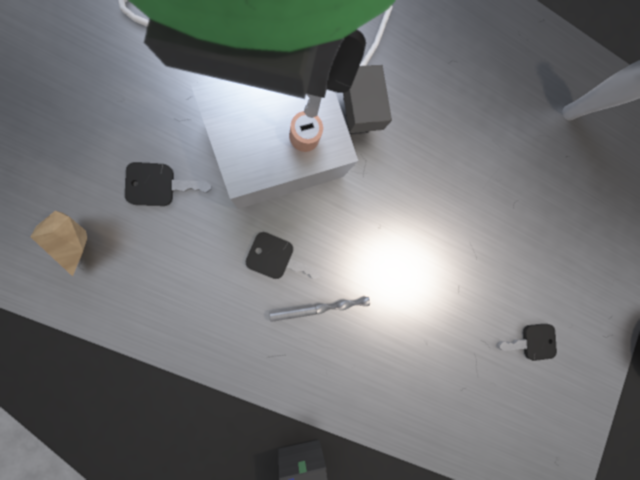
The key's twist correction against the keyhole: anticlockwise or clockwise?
The twist correction is anticlockwise.
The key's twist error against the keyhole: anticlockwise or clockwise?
The twist error is clockwise.
